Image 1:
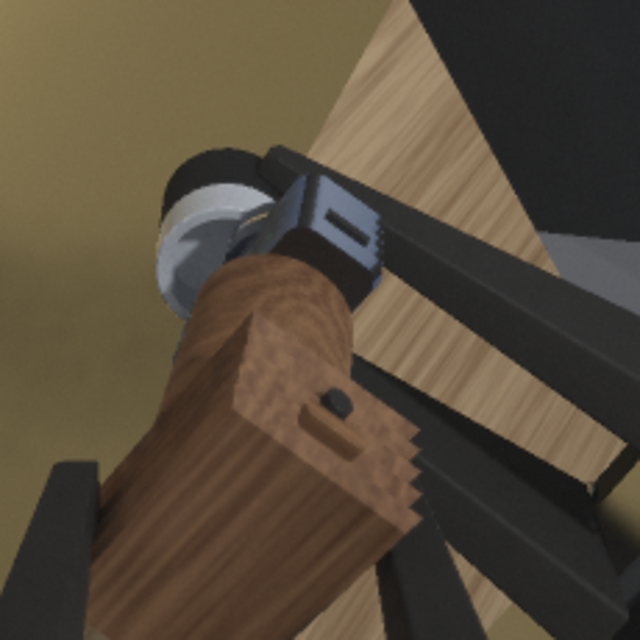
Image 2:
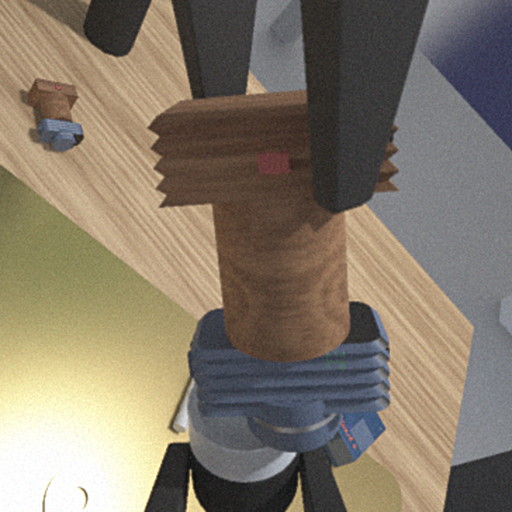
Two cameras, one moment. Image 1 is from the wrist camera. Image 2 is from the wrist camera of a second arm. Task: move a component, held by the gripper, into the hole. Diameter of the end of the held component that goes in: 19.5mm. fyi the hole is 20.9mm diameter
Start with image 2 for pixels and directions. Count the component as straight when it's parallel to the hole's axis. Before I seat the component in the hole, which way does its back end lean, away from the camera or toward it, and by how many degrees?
Away from the camera, by 8.1 degrees.
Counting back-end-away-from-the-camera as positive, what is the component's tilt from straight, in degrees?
8.1 degrees
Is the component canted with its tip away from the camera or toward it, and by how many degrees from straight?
Tip toward the camera, 8.1°
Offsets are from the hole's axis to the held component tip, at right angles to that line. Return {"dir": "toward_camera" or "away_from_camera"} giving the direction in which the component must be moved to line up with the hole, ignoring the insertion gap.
{"dir": "away_from_camera"}
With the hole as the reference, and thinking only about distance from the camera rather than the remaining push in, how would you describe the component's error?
Closer to the camera than the target
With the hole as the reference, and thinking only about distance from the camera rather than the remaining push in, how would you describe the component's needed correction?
Further from the camera
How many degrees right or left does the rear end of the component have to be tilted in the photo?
5.5° right.
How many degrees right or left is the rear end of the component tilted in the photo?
5.5° left.
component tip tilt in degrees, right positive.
5.5
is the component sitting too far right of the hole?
yes
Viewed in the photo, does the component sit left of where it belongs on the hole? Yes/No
No
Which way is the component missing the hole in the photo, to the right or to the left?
It's missing it to the right.
